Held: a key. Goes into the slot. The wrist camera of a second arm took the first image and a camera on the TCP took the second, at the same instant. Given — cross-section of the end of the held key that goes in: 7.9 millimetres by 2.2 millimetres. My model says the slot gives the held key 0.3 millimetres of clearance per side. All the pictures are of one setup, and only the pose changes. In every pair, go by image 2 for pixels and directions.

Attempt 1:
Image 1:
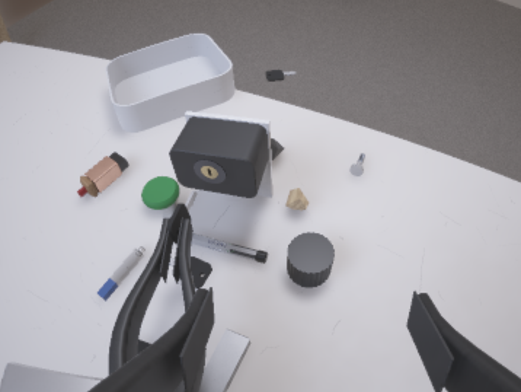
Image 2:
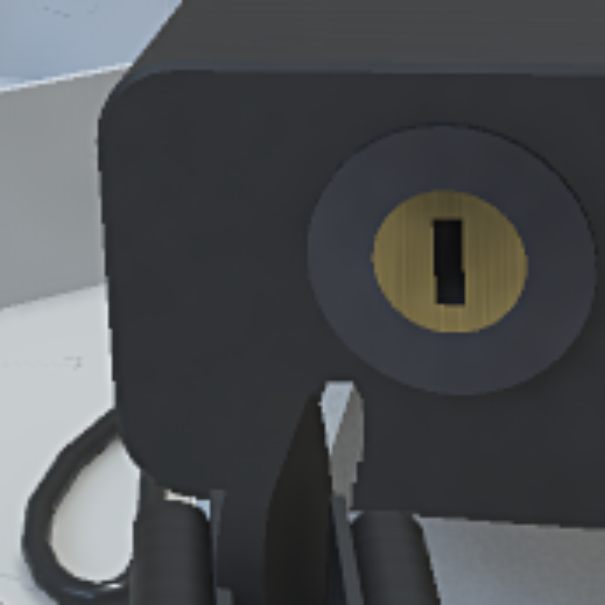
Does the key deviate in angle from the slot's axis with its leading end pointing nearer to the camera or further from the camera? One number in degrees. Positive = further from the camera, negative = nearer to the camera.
-0.3

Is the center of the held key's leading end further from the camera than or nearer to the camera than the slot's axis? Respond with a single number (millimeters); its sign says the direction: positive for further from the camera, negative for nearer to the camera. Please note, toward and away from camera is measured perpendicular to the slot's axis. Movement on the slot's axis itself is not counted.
9.4

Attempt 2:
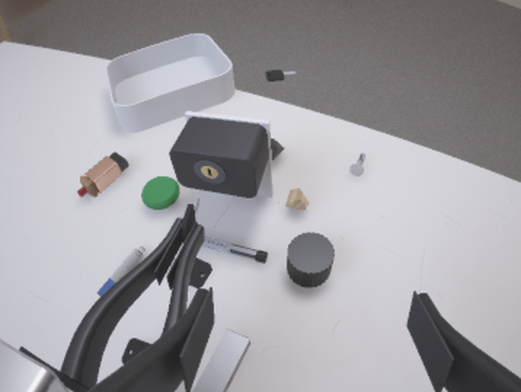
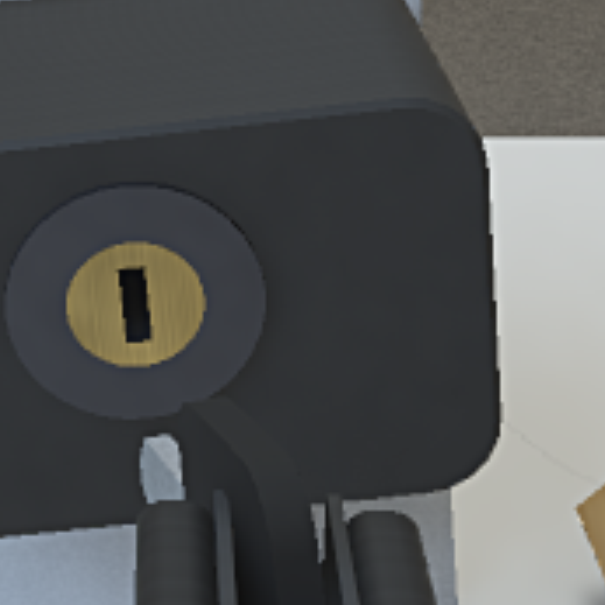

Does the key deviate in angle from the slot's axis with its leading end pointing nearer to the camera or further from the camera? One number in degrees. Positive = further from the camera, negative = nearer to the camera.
16.3

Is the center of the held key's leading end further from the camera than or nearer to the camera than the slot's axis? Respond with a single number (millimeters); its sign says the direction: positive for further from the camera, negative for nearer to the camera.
1.6

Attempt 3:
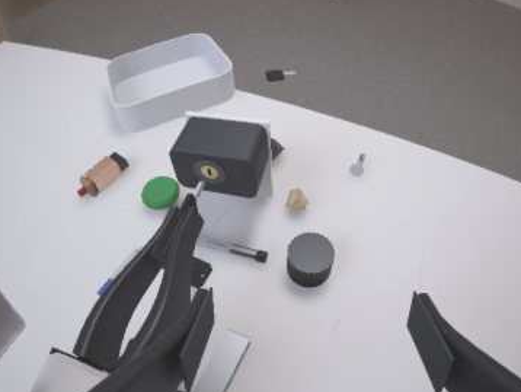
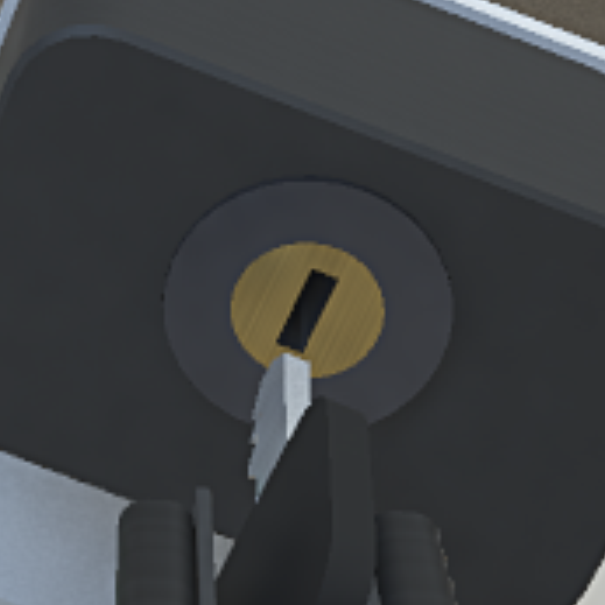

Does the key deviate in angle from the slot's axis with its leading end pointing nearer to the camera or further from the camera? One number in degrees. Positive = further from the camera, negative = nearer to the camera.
0.7

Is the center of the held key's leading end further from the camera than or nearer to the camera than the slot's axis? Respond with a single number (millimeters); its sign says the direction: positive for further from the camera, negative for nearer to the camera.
0.8

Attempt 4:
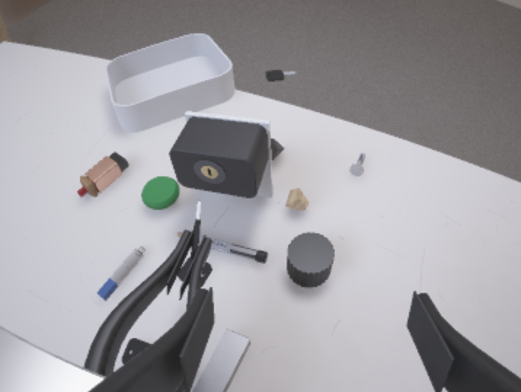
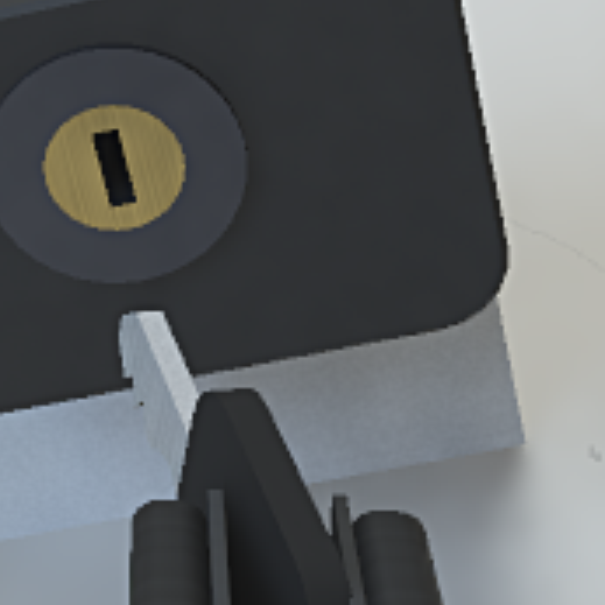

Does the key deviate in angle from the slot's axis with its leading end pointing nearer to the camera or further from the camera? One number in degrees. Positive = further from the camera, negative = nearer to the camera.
-8.6

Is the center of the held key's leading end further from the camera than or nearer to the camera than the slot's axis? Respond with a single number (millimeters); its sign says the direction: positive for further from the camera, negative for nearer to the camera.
0.1

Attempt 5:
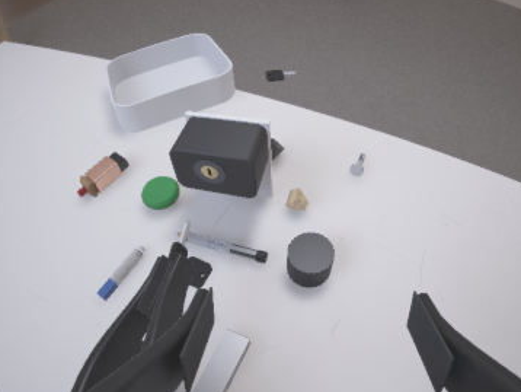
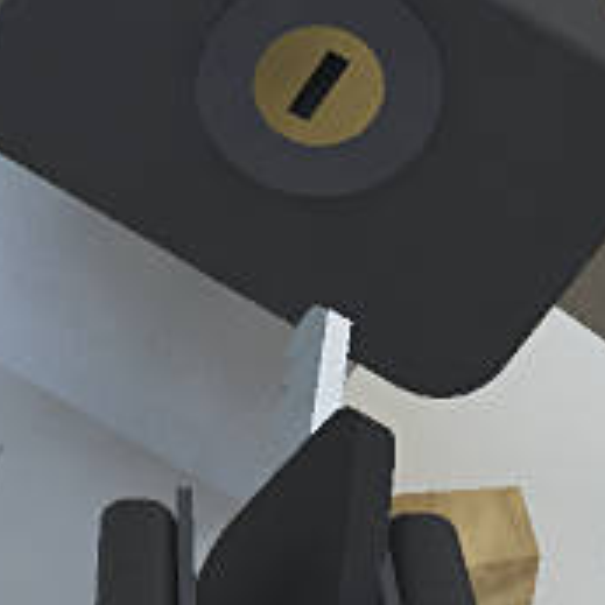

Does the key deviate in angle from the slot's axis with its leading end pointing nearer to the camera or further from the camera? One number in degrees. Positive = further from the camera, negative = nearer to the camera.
-11.3

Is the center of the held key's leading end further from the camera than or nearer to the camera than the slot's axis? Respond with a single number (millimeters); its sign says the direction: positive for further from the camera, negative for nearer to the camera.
1.9

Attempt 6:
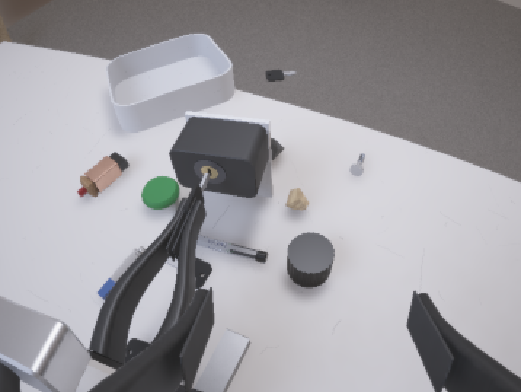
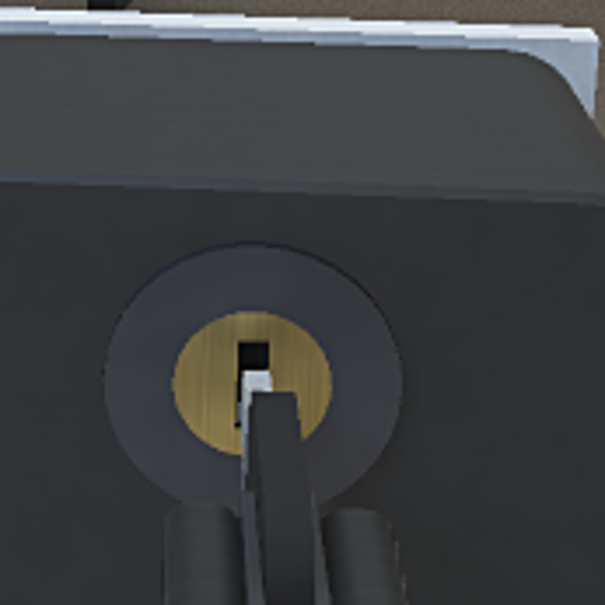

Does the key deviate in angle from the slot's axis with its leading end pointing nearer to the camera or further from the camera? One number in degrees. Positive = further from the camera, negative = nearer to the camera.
0.0

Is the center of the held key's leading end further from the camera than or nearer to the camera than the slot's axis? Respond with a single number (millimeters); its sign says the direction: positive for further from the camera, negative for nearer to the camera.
0.0
